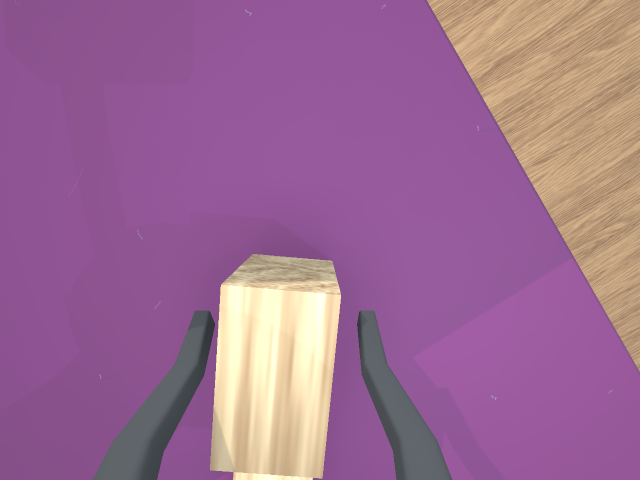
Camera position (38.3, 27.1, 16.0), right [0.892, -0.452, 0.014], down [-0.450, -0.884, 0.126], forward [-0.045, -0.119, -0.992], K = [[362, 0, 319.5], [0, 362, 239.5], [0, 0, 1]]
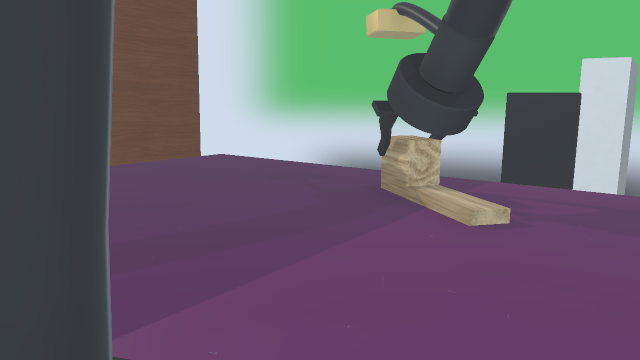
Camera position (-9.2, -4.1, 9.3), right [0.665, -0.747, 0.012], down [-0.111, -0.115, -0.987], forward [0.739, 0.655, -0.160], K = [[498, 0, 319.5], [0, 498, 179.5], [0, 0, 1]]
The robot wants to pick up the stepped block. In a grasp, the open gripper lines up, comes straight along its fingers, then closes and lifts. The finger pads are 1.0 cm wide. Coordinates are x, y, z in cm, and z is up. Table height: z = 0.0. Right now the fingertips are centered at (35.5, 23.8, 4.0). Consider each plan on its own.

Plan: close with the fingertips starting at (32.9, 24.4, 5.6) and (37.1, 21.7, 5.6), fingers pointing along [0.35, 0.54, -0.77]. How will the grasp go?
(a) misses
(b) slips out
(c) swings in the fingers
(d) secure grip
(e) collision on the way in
d

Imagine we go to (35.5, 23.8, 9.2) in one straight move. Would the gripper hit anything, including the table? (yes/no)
no

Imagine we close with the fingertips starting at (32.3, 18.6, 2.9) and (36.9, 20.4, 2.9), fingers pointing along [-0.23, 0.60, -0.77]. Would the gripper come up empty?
Yes

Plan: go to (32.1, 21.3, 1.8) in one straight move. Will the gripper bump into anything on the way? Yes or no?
Yes

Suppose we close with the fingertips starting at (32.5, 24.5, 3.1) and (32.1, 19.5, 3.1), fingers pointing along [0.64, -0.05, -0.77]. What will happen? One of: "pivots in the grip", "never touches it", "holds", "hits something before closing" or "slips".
slips

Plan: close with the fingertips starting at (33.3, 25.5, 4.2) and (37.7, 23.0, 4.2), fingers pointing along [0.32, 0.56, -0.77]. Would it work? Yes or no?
Yes

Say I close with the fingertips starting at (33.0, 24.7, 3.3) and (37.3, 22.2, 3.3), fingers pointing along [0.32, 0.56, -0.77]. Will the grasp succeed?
Yes.

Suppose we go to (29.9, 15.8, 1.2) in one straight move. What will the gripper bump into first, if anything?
Nothing

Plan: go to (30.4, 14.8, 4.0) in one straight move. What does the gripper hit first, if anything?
Nothing

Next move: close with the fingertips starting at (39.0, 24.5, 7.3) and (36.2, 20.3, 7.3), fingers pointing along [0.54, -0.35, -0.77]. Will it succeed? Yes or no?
No

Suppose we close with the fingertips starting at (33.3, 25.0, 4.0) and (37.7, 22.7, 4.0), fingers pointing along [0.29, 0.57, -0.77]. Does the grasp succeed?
Yes

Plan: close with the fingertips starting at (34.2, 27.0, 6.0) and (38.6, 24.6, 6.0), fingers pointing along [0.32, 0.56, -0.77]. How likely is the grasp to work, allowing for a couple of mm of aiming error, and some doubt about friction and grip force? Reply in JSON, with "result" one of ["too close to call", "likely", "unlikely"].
{"result": "unlikely"}

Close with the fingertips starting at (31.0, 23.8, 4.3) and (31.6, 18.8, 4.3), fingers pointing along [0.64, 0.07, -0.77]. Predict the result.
It slips out as the fingers close.

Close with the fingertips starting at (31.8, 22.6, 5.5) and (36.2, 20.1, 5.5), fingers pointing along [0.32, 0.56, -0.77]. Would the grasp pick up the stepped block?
Yes.
